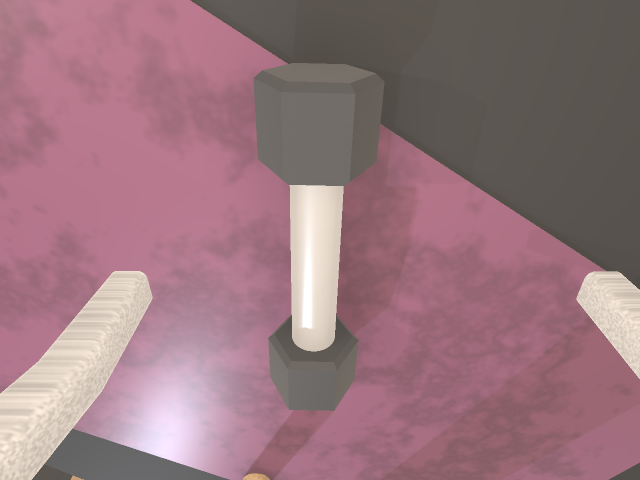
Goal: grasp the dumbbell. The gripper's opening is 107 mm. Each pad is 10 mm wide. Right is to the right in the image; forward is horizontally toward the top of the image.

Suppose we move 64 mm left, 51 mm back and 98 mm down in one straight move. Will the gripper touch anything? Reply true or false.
true

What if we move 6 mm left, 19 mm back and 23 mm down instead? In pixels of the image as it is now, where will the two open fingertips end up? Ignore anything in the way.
(169, 289) and (503, 289)

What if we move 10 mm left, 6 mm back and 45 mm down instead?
(171, 219) and (478, 219)

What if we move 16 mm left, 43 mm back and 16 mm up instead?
(104, 449) and (499, 451)

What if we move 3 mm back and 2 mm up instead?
(149, 301) and (580, 302)
